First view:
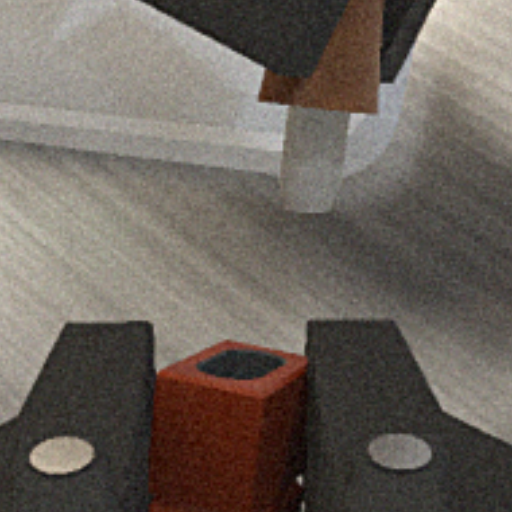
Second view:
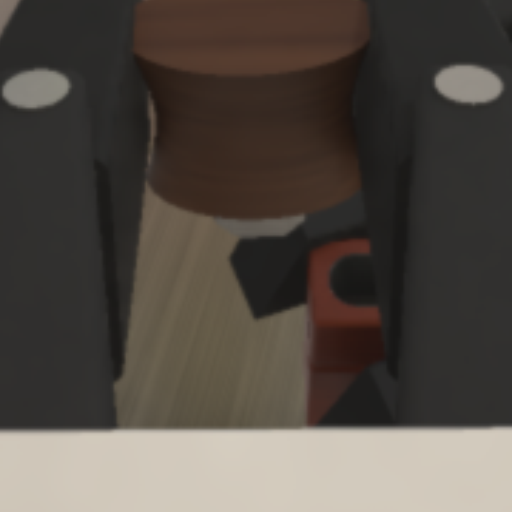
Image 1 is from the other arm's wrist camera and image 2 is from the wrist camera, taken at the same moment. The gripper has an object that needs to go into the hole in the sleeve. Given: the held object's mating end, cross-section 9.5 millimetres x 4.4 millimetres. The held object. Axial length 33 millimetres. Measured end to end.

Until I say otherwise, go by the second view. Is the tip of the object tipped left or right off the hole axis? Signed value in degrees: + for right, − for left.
+2
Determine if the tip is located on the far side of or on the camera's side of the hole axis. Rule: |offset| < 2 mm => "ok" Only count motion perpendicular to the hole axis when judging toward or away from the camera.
ok
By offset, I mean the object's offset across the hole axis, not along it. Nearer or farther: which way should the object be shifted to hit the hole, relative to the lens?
Farther
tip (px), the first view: [307, 209]
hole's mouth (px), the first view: [242, 363]
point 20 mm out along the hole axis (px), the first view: [267, 138]
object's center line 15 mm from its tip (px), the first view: [326, 53]
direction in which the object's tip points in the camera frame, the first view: [-0.12, 0.98, 0.14]
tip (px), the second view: [260, 222]
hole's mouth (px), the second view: [380, 279]
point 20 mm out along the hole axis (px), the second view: [393, 184]
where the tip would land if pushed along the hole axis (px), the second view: [260, 280]
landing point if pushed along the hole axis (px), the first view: [291, 337]
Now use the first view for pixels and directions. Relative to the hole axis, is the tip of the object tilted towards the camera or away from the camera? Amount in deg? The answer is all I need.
towards, 2°
